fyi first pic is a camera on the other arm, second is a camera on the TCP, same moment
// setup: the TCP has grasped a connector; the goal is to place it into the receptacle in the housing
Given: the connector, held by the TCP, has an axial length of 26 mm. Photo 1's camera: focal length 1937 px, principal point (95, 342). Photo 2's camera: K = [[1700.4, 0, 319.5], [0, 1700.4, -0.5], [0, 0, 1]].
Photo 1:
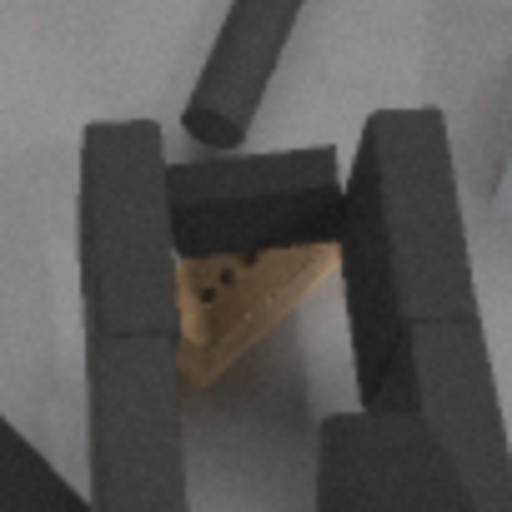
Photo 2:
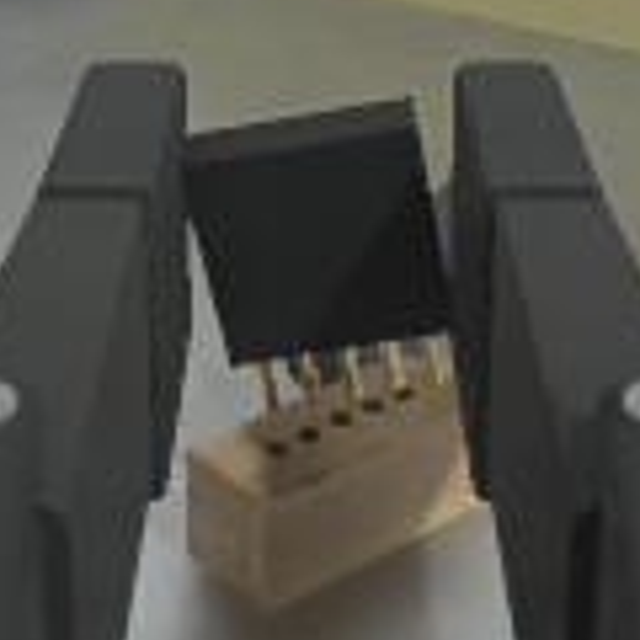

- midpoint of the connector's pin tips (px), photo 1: (262, 248)
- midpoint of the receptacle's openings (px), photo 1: (249, 258)
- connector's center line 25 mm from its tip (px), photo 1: (248, 178)
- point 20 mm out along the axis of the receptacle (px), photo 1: (269, 173)
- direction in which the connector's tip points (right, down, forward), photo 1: [0.14, 0.24, 0.96]
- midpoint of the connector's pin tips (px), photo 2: (355, 392)
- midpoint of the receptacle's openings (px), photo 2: (341, 419)
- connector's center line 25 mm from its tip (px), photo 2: (297, 141)
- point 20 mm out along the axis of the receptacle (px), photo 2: (342, 199)
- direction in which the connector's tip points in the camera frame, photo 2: [0.19, 0.88, 0.44]
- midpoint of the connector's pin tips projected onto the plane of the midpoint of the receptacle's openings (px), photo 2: (355, 419)
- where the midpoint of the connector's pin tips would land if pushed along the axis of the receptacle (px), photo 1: (259, 258)
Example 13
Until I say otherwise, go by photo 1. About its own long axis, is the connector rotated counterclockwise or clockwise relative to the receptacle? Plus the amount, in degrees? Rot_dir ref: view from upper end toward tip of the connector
clockwise, 41°
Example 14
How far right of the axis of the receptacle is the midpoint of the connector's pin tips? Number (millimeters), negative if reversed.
1
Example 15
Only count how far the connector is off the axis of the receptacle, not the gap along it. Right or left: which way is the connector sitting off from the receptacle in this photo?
right
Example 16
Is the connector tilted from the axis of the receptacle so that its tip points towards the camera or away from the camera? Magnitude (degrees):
away, 13°
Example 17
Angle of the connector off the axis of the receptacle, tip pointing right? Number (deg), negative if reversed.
7
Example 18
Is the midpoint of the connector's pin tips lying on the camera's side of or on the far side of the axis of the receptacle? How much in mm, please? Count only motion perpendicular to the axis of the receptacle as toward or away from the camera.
0 mm
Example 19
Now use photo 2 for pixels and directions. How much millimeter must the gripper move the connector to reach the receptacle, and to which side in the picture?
1 mm to the left
